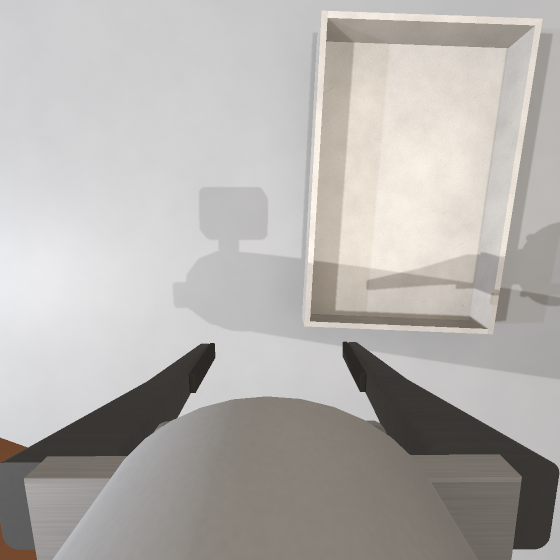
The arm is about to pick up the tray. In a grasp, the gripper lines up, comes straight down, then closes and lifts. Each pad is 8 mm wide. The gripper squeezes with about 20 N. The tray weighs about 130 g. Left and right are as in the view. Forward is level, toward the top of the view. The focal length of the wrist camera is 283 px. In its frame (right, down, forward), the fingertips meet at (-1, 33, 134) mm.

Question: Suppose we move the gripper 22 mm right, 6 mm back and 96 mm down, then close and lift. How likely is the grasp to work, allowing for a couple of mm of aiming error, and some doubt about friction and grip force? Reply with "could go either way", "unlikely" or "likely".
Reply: could go either way

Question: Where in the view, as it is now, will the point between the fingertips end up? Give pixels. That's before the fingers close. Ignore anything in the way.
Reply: (307, 310)
